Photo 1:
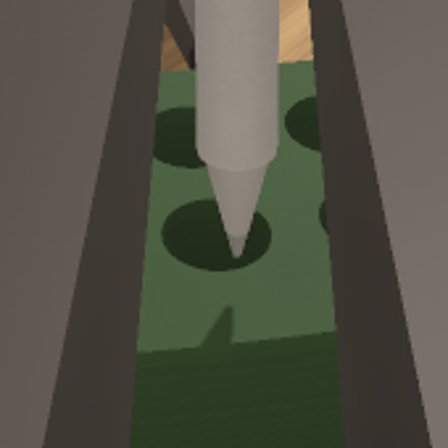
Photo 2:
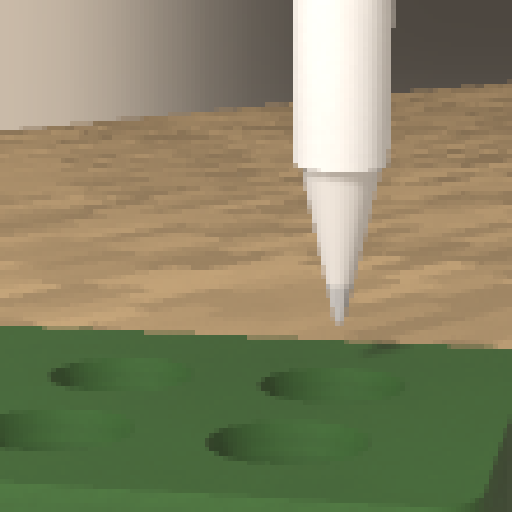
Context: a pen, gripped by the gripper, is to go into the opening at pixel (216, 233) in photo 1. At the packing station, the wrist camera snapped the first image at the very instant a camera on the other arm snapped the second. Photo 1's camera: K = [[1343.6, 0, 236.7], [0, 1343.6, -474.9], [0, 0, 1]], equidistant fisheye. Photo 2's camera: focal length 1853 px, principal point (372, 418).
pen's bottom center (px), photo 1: (237, 255)
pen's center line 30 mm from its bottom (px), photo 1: (237, 55)
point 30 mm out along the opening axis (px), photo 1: (224, 56)
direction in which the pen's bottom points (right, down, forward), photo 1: [0.00, 0.99, 0.13]
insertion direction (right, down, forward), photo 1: [-0.04, 0.97, 0.23]
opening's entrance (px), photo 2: (332, 384)
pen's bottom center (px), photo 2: (339, 322)
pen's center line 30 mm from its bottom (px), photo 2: (342, 25)
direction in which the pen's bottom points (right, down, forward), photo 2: [-0.02, 0.93, 0.36]
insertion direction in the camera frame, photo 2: [-0.01, 0.97, 0.25]
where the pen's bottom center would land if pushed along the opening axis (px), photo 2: (339, 364)
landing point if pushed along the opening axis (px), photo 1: (235, 278)
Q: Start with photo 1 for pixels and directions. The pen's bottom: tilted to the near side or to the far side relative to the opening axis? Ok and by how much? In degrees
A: near side, 6°
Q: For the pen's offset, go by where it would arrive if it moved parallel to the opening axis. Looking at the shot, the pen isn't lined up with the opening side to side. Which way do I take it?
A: Left
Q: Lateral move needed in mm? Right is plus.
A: -2.8 mm
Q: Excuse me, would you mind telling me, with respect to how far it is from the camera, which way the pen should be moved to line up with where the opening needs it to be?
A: Farther from the camera
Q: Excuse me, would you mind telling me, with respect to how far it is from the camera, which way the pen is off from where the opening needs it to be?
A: Too near the camera
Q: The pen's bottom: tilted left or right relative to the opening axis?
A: right
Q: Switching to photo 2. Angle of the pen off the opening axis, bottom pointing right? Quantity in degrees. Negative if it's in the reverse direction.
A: 0
